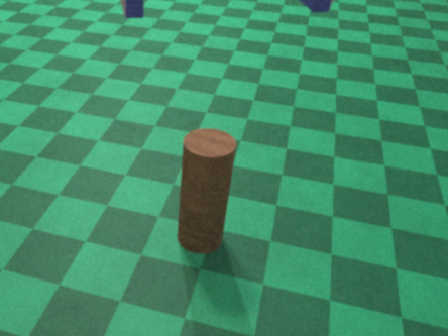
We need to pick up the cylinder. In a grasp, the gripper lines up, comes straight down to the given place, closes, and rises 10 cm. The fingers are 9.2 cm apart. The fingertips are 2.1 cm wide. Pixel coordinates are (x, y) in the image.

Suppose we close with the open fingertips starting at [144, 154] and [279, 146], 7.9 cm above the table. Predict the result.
It's held firmly, and lifts cleanly.
